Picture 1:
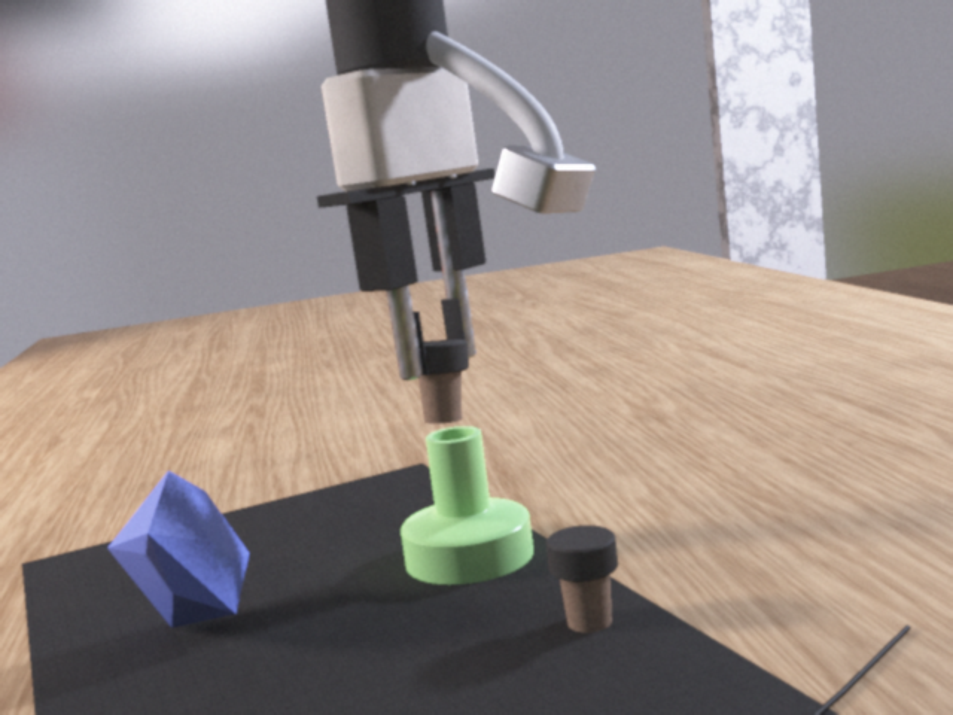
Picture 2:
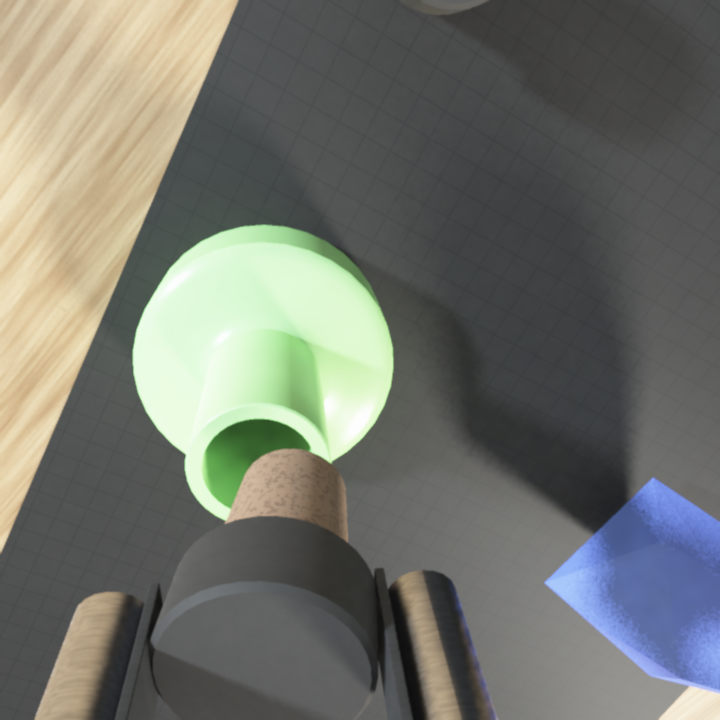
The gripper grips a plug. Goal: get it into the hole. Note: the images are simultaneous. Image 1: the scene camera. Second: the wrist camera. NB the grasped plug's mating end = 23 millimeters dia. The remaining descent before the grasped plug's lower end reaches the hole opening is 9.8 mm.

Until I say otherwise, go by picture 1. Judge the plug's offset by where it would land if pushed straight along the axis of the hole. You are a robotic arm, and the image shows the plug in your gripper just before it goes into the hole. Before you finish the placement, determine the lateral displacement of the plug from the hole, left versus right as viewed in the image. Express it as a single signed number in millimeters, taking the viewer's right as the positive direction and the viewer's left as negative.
-4 mm
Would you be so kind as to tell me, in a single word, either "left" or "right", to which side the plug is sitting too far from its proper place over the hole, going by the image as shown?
left
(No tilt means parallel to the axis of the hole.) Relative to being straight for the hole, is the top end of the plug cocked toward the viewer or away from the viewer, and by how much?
Away from the viewer, 6°
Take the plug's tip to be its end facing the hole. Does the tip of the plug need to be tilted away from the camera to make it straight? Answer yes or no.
yes
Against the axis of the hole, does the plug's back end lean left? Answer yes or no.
No
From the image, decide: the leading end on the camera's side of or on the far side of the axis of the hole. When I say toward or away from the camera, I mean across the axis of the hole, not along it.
Camera's side
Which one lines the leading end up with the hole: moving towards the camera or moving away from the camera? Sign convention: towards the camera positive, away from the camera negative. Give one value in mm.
-6
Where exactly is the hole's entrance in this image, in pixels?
(453, 434)
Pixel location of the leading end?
(443, 420)
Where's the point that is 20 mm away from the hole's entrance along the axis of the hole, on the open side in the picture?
(448, 398)
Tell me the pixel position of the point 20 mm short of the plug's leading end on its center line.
(440, 383)
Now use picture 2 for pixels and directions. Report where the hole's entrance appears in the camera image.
(259, 468)
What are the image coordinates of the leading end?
(293, 493)
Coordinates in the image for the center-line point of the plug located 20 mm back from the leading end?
(281, 564)
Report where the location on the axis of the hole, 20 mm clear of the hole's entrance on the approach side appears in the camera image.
(255, 528)
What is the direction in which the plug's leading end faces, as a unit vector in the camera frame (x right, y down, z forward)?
[0.02, -0.41, 0.91]
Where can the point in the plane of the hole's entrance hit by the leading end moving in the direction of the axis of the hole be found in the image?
(293, 466)
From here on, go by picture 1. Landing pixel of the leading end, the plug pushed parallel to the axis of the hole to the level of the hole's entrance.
(445, 438)
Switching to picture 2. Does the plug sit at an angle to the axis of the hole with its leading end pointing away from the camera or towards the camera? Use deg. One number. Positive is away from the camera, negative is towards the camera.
-1
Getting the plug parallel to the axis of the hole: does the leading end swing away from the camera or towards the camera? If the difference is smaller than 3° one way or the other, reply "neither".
neither
